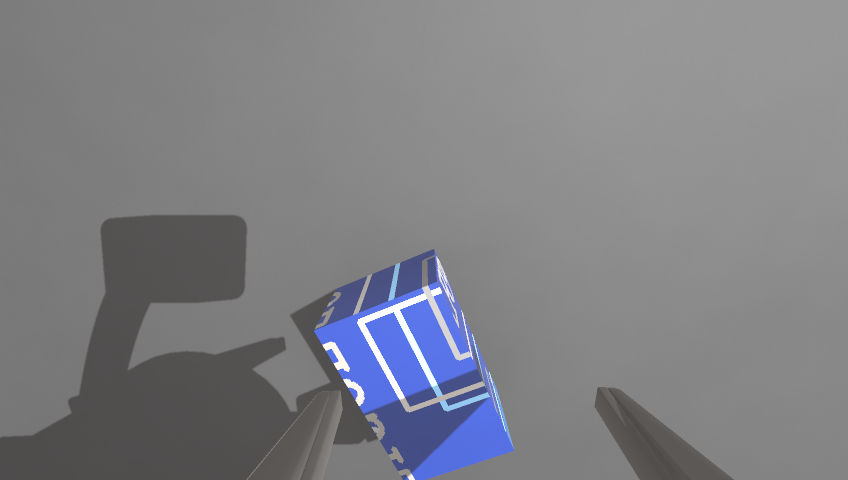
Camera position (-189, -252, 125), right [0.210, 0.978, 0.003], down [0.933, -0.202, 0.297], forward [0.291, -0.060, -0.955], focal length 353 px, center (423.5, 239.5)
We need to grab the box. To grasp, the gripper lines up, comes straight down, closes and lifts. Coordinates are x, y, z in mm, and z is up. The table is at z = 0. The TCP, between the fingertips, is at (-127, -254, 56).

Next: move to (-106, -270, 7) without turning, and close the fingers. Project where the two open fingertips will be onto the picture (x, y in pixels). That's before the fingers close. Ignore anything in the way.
(345, 357) and (499, 355)

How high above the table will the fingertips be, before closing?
7 mm

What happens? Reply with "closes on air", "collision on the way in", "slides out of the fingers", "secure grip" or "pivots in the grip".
secure grip
